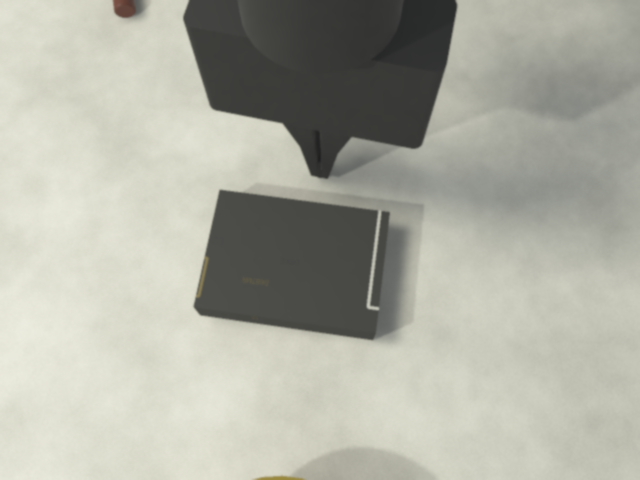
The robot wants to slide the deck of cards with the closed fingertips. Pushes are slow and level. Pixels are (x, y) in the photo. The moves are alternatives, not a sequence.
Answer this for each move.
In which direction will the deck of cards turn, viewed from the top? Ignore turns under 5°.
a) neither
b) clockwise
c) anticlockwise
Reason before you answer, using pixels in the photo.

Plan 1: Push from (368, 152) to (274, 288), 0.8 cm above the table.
Center of mass: (295, 263)
Looking along the push, its line passes 0.2 cm right of the center of mass.
That leaves almost no lever to turn it.
Answer: a

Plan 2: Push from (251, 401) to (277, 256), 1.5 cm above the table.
Center of mass: (295, 263)
Looking along the push, its line passes 1.0 cm left of the center of mass.
Pushing on the left turns it clockwise.
Answer: b
